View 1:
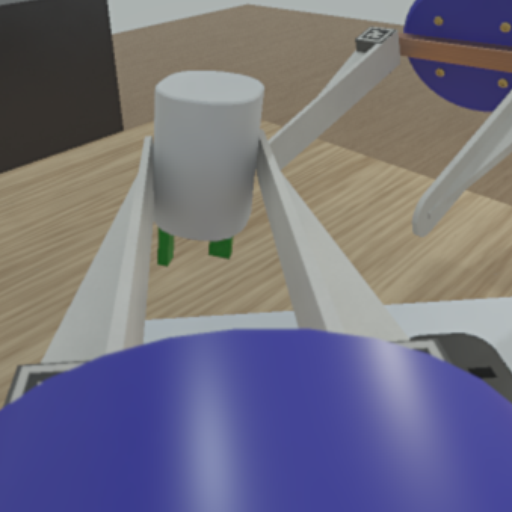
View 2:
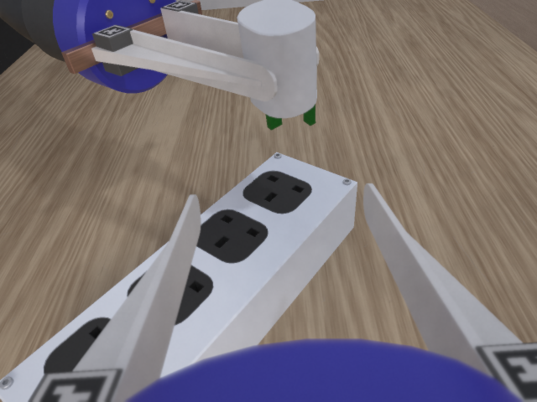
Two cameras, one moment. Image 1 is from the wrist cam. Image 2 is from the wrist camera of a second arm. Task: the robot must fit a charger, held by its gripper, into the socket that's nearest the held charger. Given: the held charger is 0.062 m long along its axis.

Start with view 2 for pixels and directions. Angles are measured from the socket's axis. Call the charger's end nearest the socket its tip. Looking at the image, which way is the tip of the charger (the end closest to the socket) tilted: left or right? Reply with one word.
right

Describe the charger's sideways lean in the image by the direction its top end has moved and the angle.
Left, 2°

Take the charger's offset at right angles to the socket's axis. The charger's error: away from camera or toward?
Toward the camera.

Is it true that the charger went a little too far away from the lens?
No

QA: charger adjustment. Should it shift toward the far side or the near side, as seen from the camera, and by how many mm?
Far side, 7 mm

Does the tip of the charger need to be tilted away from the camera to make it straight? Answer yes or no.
no

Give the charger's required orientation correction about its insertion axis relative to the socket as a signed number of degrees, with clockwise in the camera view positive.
-18°

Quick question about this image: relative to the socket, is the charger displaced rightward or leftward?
It's displaced rightward.

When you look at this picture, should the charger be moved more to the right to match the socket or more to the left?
left
